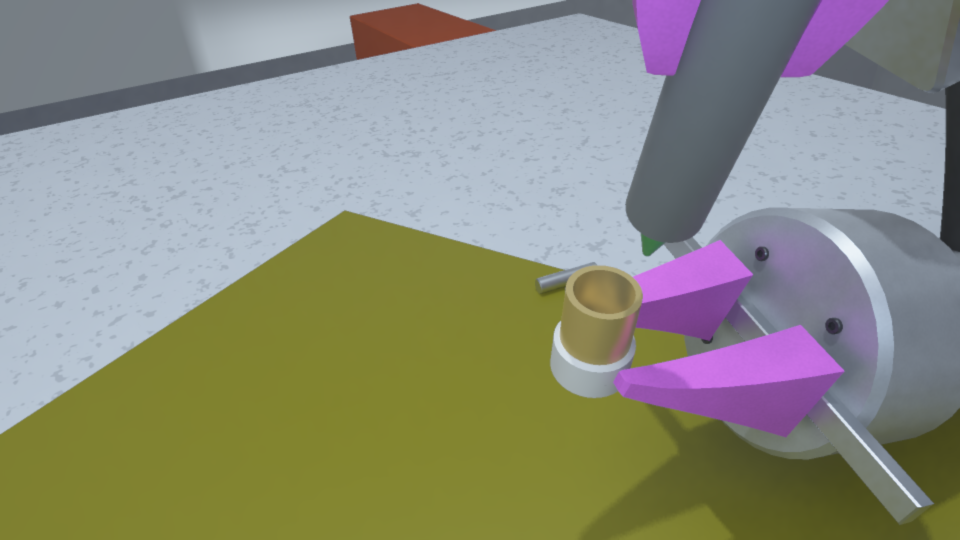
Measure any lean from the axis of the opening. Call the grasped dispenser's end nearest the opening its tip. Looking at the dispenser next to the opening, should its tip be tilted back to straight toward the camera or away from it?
Its tip should be tilted back toward the camera.

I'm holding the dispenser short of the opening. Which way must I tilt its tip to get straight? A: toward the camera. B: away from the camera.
A

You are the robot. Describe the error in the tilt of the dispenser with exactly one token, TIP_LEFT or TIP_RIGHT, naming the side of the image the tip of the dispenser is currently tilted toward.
TIP_LEFT

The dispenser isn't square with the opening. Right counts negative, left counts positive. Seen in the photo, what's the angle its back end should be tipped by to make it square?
4°

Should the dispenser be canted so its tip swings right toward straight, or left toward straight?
Right

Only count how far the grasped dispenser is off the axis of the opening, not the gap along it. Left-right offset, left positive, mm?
-8 mm

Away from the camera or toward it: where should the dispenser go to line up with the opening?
Toward it

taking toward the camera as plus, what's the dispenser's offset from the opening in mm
-5 mm

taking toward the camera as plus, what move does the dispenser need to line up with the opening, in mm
+5 mm
